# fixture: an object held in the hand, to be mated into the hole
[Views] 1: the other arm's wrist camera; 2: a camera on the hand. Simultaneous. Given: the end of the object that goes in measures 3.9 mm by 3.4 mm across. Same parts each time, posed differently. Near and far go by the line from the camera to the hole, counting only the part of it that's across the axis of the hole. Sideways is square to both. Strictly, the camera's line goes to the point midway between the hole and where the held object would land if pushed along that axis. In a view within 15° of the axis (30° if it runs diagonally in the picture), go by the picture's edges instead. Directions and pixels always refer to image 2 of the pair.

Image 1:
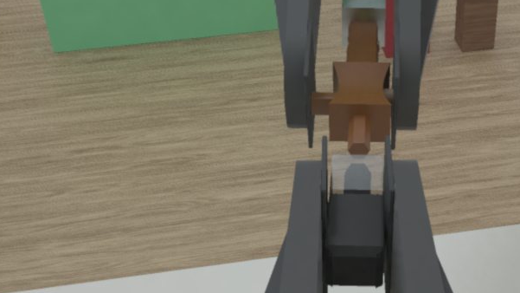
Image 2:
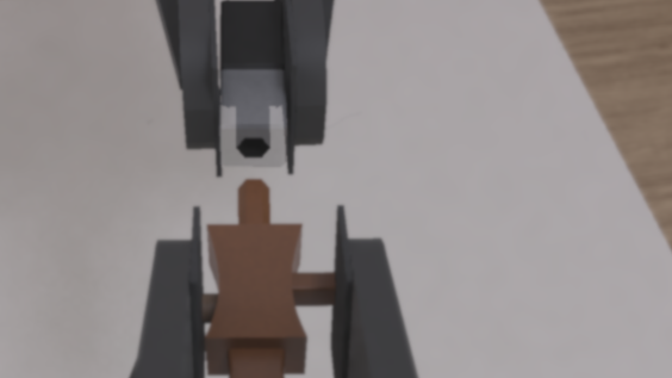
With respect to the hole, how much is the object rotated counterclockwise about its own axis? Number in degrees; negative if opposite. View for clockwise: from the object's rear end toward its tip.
0

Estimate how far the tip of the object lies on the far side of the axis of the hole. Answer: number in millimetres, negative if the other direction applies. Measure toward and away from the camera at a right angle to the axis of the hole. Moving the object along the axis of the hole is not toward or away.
0.0

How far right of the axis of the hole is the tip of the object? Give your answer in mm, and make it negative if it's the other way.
0.0

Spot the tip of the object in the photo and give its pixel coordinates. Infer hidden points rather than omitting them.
(253, 187)

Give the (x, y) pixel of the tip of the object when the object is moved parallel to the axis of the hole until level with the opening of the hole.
(253, 147)

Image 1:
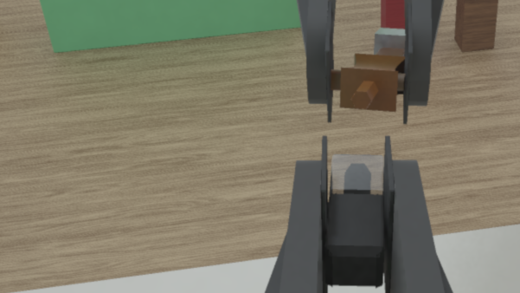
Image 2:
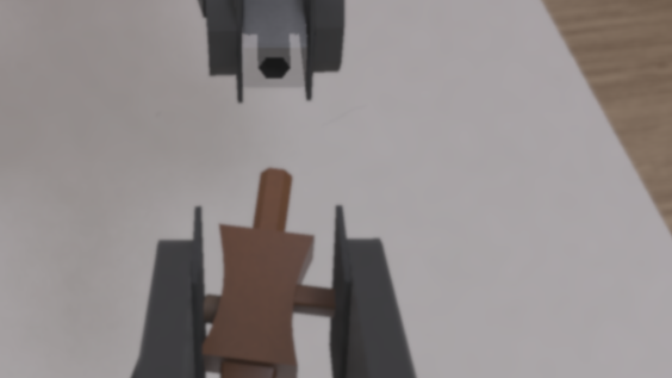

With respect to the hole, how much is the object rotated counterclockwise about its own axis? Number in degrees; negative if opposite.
0

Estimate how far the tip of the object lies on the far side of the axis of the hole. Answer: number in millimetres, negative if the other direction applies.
-1.8

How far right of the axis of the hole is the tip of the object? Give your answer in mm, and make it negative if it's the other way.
-0.1

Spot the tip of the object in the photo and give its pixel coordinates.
(276, 173)

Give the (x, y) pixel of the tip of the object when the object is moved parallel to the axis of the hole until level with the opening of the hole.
(273, 57)

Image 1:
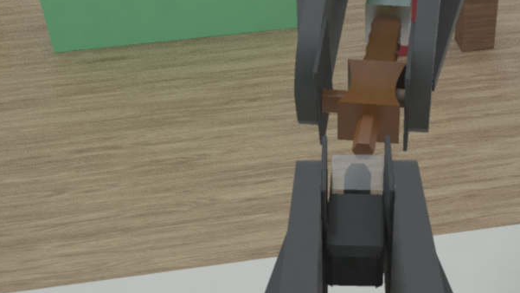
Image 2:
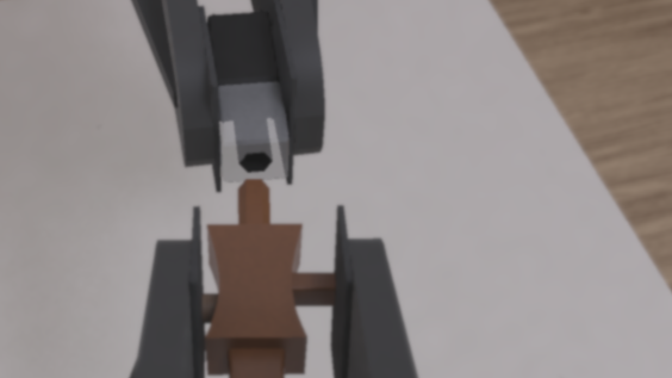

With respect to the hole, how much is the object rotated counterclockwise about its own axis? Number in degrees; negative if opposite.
0

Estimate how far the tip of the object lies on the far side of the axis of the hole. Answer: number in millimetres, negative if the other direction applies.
-1.1

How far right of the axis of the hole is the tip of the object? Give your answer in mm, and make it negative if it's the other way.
-0.6

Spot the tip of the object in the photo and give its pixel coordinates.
(253, 187)

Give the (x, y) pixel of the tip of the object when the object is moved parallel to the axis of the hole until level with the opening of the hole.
(249, 157)

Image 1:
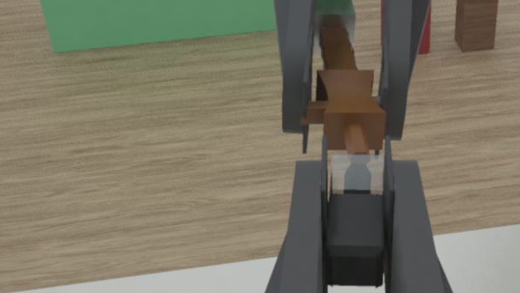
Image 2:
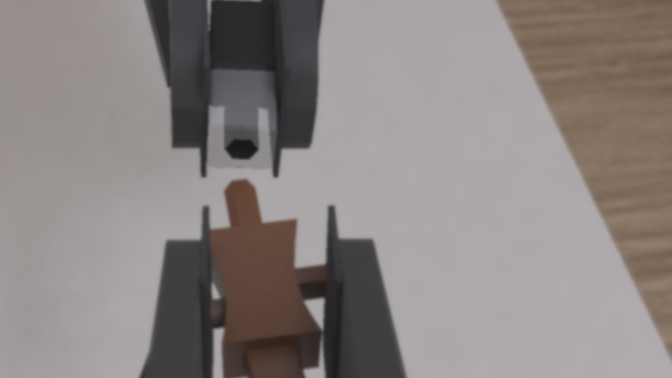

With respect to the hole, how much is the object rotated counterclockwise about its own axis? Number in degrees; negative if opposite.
3

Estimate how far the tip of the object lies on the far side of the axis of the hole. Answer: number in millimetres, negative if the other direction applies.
1.1

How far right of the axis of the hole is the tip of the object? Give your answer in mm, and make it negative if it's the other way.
-0.3

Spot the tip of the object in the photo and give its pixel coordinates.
(239, 188)

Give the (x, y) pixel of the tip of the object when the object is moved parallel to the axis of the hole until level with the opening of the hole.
(239, 155)

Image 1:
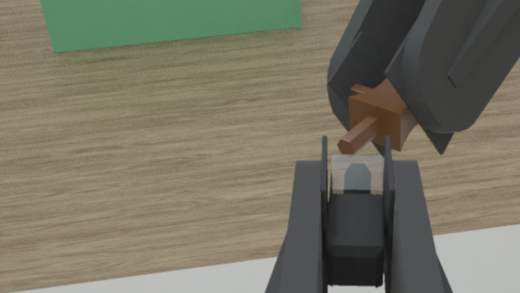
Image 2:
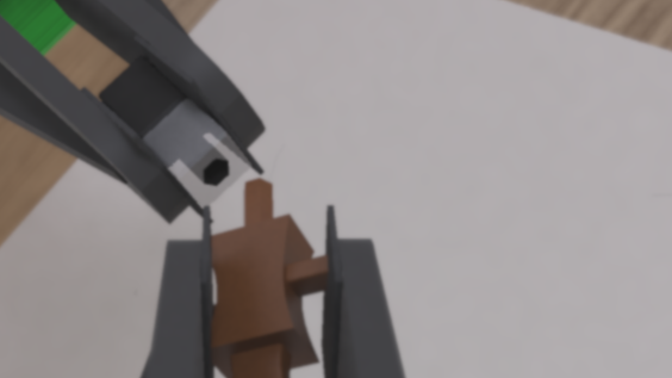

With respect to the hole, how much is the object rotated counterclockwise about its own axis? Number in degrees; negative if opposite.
-3

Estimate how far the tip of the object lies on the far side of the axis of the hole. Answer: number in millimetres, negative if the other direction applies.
0.1

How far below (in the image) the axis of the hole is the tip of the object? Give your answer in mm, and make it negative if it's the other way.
-2.3

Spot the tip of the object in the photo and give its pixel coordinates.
(258, 187)

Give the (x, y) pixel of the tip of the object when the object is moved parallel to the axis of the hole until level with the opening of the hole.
(229, 159)

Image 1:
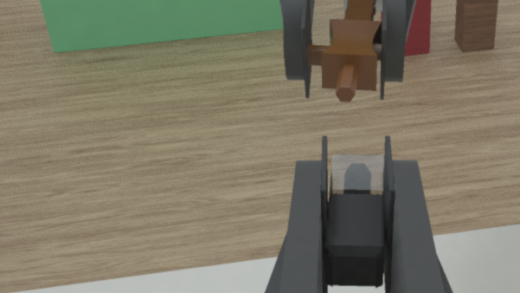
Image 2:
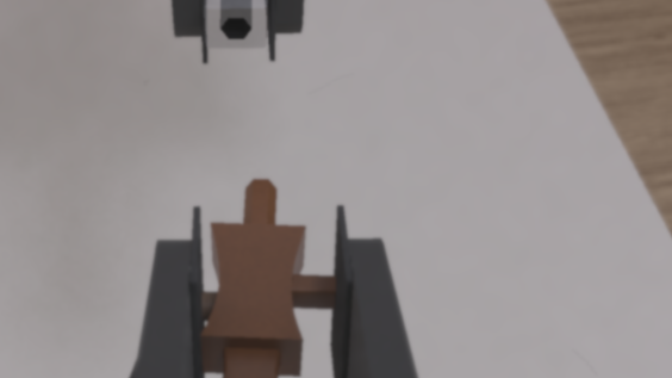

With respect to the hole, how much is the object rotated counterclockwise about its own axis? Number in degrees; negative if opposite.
0

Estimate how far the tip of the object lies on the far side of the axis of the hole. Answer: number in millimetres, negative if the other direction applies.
1.0

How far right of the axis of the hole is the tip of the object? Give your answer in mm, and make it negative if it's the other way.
3.0

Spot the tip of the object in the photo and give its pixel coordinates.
(261, 187)

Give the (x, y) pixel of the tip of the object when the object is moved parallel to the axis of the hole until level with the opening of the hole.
(258, 34)
